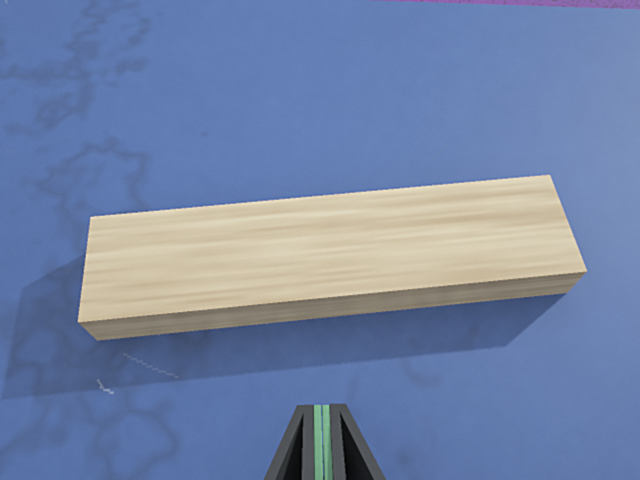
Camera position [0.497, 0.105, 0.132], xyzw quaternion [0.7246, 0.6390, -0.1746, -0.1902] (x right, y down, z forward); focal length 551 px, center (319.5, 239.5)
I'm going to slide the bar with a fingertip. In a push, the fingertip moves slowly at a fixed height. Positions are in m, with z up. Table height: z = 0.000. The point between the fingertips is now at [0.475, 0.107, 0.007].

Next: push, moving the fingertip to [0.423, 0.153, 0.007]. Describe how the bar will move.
It slides, and turns counterclockwise by about 20° (seen from above).

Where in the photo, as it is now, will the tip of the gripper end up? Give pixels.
[470, 214]

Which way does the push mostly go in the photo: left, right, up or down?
up
